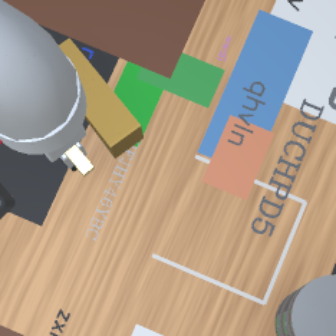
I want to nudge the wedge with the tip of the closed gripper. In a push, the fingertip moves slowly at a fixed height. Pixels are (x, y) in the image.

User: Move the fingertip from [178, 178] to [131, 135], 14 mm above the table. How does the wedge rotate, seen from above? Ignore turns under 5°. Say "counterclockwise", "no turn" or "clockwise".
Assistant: no turn
